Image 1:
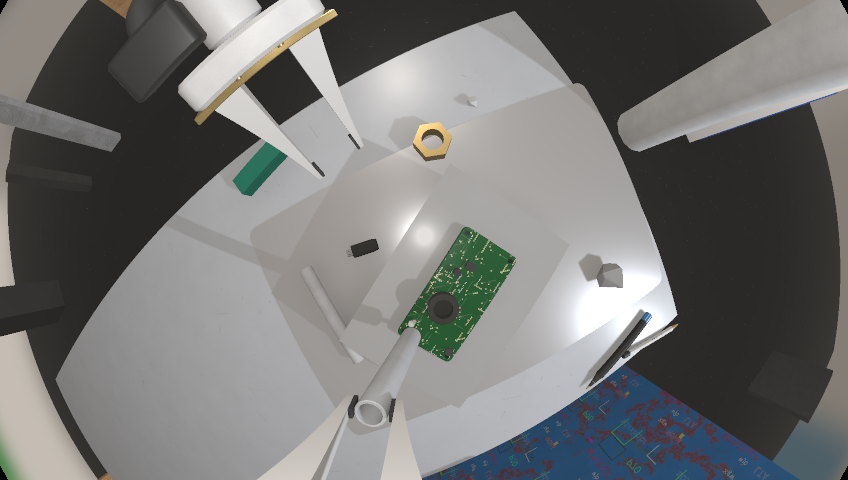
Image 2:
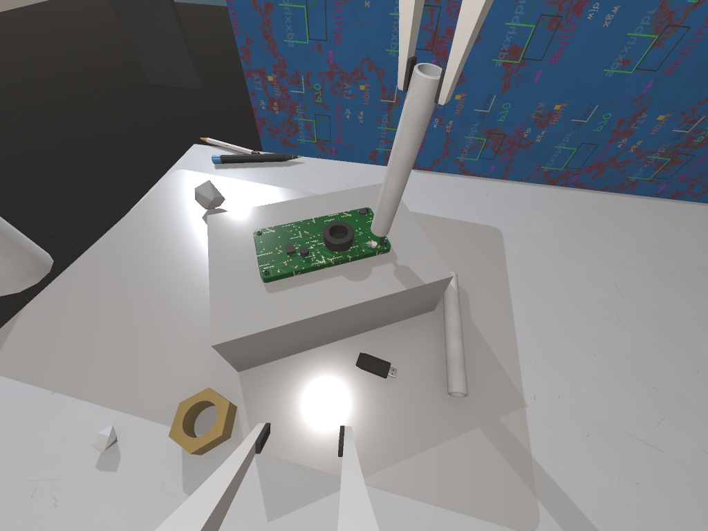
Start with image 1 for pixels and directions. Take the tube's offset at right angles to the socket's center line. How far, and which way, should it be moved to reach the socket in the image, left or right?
28.9 mm right

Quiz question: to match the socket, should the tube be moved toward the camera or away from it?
Toward it

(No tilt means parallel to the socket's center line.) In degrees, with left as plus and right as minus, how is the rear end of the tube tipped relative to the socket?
+7°
